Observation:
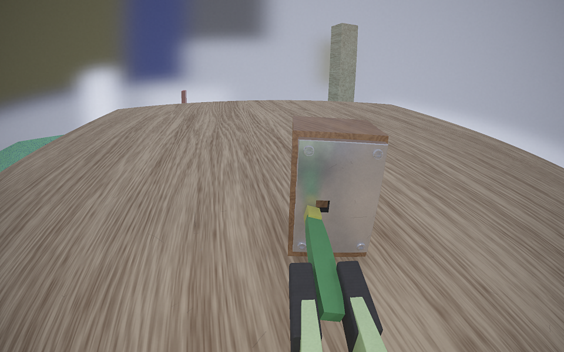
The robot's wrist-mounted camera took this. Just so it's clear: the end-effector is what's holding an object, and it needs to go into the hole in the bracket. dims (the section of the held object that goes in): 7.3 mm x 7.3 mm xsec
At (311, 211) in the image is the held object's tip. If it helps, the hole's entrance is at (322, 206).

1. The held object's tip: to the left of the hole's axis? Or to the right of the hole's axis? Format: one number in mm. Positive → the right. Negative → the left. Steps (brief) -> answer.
Leading end at (311, 211), hole at (322, 206)
Gap along the axis ≈ 0.4 mm
Pushed straight in, it lands at (311, 211)
Its miss has a component of 11.7 px to the left
Scale that way ≈ 1.76 px/mm
Offset = 11.7 / 1.76 = 6.6 mm
So: -6.6

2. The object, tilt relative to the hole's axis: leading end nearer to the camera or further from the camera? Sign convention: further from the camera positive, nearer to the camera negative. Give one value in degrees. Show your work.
If it were straight, the object would be seen about 30° from end-on
It's seen about 29° from end-on
Its rear end leans 30 - 29 = 1° nearer to the camera, so its leading end points further from the camera
So: +1

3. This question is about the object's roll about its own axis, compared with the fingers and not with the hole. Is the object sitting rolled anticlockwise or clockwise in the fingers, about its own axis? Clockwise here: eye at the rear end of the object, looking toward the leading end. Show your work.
Across its leading end, its midline runs from (305, 210) to (317, 213)
Square in the fingers, that would run from (305, 211) to (317, 211)
So it's rolled about 15° clockwise
So: clockwise

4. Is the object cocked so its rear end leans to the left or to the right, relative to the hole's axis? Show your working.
Leading end at (311, 211)
50 mm back along its center line: (322, 268)
If it were straight, that would be at (318, 271)
The difference has a component of 5.2 px to the right
At about 2.44 px/mm, that's 5.2 / 2.44 = 2.1 mm
Its rear end leans asin(2.1 / 50) = 2° that way, so its leading end points to the left
So: right

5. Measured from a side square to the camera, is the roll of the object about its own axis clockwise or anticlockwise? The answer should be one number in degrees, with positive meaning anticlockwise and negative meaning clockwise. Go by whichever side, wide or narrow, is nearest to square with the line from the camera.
-28

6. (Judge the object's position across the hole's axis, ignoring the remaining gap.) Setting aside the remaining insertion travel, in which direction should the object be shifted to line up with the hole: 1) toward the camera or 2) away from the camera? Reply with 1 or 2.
1

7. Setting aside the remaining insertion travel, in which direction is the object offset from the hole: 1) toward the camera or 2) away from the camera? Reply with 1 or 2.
2

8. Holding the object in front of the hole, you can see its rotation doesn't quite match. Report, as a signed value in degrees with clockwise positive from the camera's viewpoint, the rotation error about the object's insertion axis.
+13 degrees

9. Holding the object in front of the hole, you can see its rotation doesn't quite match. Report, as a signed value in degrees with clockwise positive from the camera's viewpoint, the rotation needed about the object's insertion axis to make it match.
-13 degrees
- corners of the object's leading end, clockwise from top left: (307, 204), (319, 207), (315, 218), (303, 215)
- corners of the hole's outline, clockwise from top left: (316, 200), (329, 200), (328, 212), (315, 212)
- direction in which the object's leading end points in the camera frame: [0.00, -0.34, 0.94]
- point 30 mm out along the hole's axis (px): (328, 237)
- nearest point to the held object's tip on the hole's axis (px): (322, 206)
